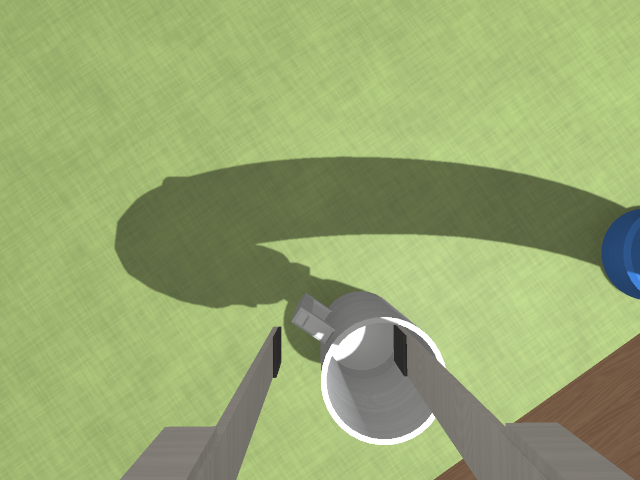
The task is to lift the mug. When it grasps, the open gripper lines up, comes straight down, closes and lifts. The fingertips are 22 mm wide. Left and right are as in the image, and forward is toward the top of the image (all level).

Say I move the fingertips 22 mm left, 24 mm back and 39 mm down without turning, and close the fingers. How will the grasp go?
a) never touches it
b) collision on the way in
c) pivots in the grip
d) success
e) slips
d

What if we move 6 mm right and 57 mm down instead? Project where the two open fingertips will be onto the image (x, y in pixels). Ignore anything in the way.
(299, 316) and (379, 315)

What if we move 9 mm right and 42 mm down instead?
(302, 321) and (388, 320)
